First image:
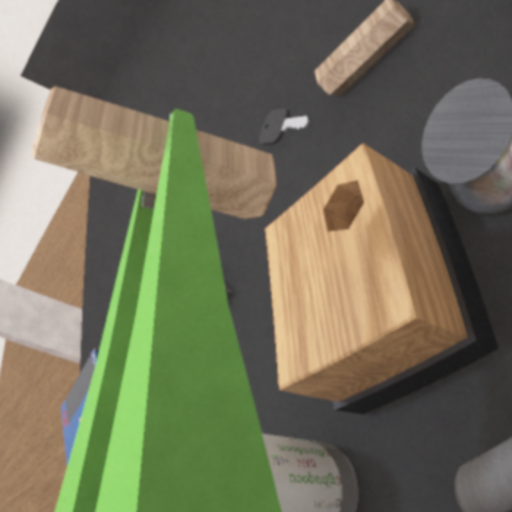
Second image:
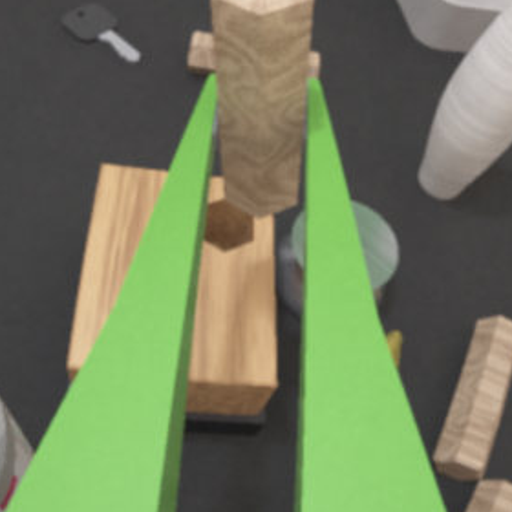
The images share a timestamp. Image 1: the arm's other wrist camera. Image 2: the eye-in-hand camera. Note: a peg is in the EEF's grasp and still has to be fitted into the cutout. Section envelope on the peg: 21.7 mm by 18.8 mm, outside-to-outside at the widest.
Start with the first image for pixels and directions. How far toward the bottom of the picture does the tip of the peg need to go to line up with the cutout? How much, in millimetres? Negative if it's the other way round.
-7.0

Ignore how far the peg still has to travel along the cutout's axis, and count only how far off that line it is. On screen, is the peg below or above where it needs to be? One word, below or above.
below

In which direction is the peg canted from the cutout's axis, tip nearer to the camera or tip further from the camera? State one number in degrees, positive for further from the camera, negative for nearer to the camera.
-5

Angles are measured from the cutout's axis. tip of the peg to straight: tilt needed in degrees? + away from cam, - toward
+5°

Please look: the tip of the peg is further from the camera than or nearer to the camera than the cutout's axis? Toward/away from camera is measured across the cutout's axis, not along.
Nearer

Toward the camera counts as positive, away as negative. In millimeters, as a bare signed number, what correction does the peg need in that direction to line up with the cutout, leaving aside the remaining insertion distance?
-16.2

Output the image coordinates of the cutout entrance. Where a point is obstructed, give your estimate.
[342, 206]

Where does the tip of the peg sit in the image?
[261, 188]

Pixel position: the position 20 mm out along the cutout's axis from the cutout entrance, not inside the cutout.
[304, 185]

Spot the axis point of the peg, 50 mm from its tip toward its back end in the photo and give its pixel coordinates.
[102, 140]

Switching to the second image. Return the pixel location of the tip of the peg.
[261, 188]

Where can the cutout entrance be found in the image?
[225, 224]

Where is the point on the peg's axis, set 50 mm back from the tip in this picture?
[262, 45]

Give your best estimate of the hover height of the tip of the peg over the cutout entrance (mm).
44.7 mm

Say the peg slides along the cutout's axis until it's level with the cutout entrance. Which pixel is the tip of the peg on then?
[236, 269]

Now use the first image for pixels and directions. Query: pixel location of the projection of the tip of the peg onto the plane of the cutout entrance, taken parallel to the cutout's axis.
[359, 236]

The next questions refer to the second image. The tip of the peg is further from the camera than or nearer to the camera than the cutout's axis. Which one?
Nearer

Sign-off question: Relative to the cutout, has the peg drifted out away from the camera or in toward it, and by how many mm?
In toward the camera, 16.0 mm
